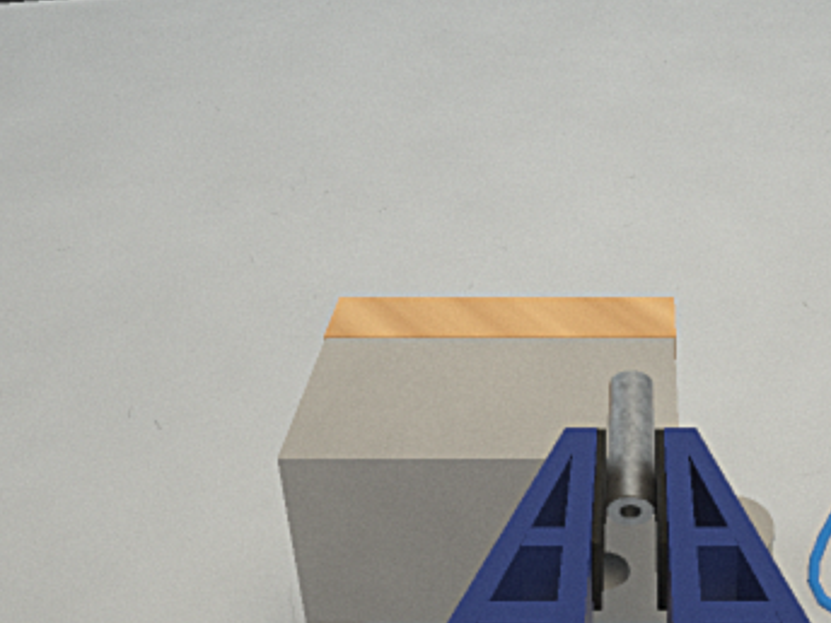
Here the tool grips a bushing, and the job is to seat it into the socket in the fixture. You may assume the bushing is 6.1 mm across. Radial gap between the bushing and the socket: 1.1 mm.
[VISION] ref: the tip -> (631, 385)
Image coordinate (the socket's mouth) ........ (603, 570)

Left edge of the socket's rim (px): (577, 570)
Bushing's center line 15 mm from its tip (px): (630, 480)
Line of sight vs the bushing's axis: 50°
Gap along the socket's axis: 7.9 mm
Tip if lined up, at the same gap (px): (602, 613)
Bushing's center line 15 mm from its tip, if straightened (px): (630, 466)
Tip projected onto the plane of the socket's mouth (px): (631, 348)
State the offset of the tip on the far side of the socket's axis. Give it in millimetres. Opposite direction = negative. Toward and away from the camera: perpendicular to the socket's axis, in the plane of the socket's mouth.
-44.3
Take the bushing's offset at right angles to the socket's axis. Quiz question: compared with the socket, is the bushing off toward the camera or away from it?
Toward it
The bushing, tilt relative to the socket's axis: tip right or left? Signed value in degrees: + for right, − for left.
0
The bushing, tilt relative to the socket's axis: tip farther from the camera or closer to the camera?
Closer
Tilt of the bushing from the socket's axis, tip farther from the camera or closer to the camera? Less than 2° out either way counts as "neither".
Closer
